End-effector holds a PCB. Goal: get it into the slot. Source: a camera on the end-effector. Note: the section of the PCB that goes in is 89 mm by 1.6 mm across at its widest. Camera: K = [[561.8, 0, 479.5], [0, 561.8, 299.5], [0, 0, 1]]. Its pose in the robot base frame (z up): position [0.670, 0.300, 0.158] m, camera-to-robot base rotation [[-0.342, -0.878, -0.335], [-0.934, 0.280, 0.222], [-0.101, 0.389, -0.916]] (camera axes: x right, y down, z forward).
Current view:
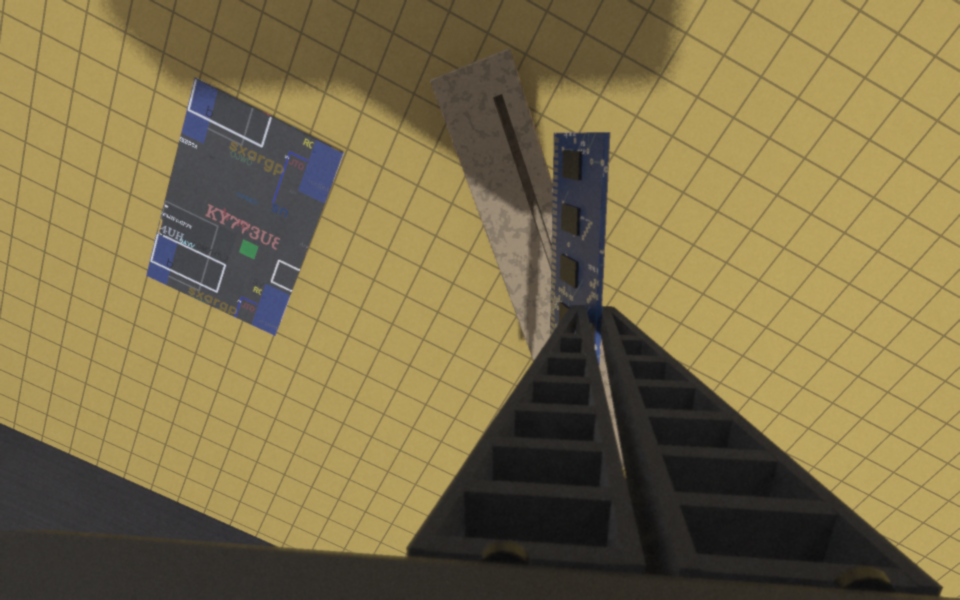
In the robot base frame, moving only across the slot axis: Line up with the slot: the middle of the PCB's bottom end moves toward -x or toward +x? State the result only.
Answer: +x

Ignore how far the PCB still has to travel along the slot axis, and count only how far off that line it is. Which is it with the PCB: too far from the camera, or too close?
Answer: Too far from the camera, 11 mm.

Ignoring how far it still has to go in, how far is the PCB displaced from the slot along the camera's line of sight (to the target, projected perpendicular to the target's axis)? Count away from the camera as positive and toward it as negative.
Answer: +11 mm
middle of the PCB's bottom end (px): [553, 286]
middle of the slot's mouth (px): [544, 236]

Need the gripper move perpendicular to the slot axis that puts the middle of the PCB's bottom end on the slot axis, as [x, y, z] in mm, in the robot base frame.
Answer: [11.3, -0.9, 0.0]

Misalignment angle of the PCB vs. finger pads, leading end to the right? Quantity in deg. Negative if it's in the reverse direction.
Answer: -19

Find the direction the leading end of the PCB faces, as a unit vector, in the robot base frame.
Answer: [0.00, 0.34, -0.94]

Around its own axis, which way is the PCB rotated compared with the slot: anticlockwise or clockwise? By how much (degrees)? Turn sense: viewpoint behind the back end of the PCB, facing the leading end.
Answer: clockwise, 20 degrees

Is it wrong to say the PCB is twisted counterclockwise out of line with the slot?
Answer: Yes
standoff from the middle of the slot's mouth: 15 mm

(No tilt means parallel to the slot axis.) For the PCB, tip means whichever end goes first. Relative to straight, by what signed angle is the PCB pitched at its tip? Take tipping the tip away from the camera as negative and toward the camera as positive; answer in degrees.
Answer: -5°

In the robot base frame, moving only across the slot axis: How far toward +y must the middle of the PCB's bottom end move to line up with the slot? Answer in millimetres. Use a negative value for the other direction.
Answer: -1

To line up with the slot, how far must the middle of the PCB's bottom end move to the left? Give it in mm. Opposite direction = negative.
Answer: +2

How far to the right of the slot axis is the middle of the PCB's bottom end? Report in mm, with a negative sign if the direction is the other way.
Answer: +2
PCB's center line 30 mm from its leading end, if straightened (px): [555, 329]
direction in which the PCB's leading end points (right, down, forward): [-0.23, -0.27, 0.93]

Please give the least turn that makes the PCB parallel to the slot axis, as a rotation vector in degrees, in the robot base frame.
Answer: [-20, 0, 0]

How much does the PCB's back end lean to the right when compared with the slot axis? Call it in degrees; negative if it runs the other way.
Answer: +19

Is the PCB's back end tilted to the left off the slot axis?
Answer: no
